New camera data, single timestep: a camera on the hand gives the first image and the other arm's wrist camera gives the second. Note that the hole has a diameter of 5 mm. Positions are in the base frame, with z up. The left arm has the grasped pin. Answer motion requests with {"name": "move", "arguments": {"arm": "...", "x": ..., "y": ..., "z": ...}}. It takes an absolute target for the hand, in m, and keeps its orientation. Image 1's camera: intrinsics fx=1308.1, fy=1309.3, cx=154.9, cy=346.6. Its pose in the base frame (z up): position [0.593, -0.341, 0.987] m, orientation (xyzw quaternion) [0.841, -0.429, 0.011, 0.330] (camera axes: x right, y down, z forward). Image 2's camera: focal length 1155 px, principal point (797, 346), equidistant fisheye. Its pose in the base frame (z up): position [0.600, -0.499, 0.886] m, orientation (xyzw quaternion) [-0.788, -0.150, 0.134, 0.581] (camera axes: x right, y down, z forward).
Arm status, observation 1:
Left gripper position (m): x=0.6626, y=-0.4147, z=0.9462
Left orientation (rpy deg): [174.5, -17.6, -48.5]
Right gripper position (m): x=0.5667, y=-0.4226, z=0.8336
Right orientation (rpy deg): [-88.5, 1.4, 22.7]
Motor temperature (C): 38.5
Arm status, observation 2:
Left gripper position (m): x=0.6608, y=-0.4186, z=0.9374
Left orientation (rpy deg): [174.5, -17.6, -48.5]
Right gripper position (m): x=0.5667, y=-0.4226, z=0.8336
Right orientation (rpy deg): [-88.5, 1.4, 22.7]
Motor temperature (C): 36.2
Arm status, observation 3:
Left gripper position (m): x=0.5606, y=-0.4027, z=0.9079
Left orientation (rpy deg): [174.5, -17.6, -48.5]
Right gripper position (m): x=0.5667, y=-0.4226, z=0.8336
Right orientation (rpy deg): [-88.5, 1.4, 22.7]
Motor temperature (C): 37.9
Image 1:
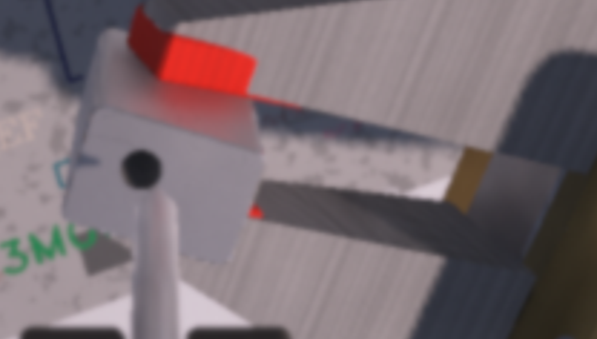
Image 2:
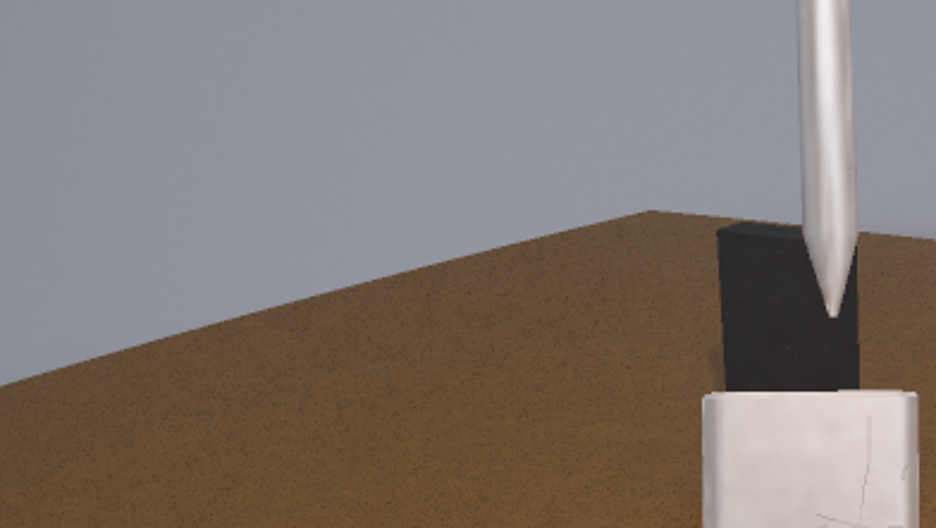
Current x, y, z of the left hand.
x=0.5606, y=-0.4027, z=0.9079
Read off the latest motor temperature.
37.9 C
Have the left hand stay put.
{"name": "move", "arguments": {"arm": "left", "x": 0.5606, "y": -0.4027, "z": 0.9079}}
